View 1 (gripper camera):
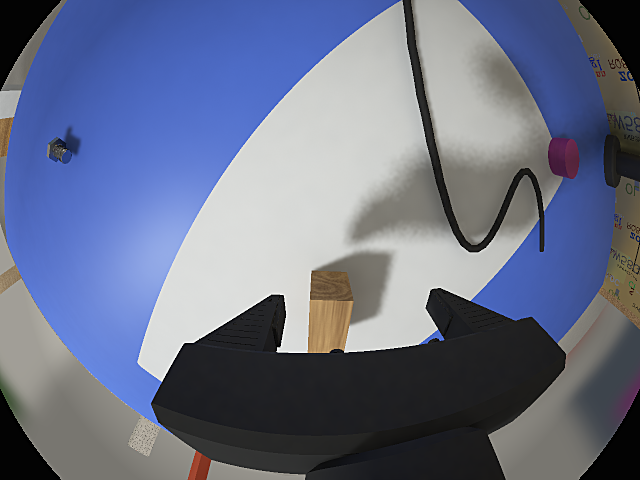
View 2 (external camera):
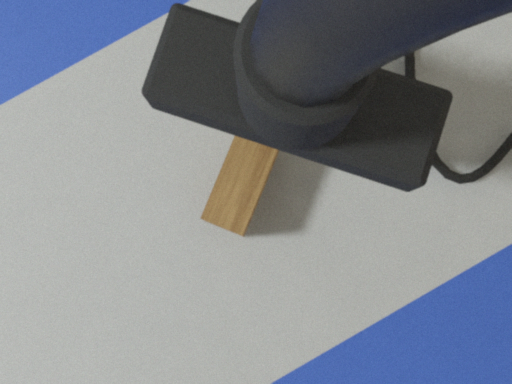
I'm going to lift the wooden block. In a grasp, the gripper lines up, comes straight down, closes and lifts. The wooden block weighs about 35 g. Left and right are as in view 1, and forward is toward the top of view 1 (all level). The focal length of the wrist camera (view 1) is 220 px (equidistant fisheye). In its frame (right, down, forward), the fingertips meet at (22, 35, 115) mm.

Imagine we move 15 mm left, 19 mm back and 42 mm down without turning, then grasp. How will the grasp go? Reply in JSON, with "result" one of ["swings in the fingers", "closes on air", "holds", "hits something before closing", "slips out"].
{"result": "holds"}

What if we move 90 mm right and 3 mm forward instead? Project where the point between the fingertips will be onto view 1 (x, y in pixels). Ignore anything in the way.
(487, 287)

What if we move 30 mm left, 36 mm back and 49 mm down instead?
(309, 302)

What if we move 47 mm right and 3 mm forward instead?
(436, 294)

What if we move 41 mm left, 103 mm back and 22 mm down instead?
(299, 375)

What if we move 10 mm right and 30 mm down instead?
(368, 276)

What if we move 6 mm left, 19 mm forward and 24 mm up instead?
(361, 305)

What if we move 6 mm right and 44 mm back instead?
(361, 354)
